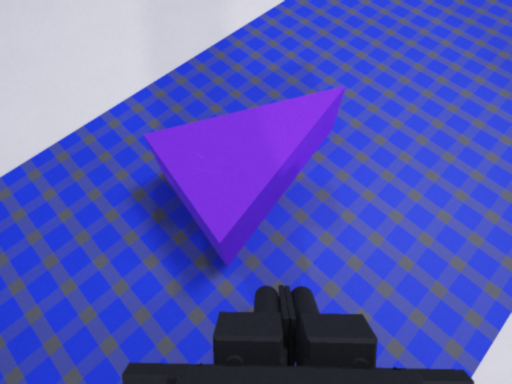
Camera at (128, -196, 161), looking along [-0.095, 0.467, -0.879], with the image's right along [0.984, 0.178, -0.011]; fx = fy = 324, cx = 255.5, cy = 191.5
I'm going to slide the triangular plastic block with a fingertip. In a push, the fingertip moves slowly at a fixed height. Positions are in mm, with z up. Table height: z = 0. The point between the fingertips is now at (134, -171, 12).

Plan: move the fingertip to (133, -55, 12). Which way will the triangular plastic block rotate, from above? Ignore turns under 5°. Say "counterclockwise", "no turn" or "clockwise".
counterclockwise

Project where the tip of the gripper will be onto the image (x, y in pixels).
(309, 110)

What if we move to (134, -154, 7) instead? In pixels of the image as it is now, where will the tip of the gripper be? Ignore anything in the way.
(288, 273)
